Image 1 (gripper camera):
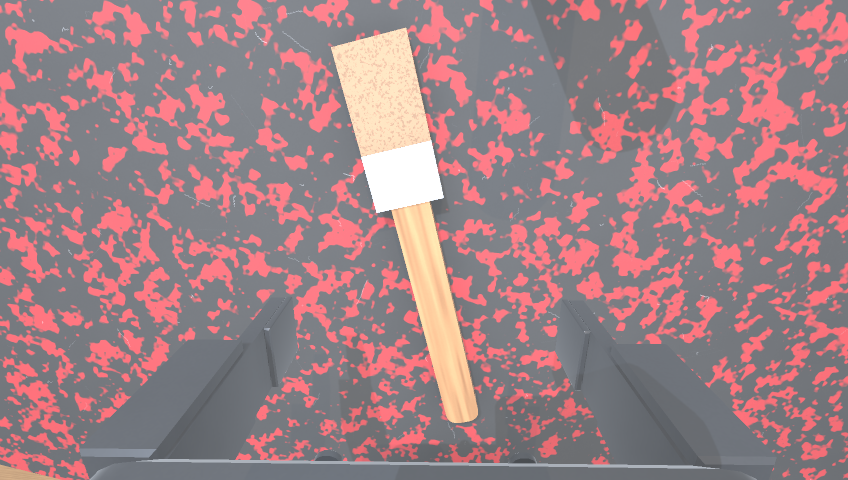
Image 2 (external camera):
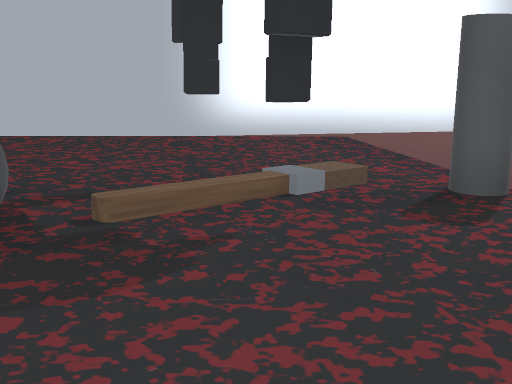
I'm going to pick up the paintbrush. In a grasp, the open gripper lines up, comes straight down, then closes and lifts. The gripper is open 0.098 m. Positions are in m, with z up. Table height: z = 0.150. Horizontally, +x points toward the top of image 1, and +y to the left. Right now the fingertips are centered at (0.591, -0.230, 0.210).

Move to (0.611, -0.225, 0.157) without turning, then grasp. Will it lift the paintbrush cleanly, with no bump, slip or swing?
Yes

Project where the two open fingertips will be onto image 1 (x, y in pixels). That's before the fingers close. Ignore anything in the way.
(314, 229) and (518, 231)

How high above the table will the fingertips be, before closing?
0.007 m

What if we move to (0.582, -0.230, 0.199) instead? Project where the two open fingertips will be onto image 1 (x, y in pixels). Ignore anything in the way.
(306, 329) and (547, 332)

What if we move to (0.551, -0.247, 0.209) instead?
(348, 409) and (587, 412)

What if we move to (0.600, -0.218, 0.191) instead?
(279, 280) and (517, 282)

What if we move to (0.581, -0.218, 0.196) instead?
(281, 328) and (517, 331)

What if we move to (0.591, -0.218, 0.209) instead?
(265, 321) and (525, 324)

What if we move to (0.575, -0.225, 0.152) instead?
(324, 292) and (511, 294)

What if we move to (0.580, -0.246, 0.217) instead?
(335, 361) and (604, 364)

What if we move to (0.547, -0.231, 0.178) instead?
(327, 368) and (528, 370)
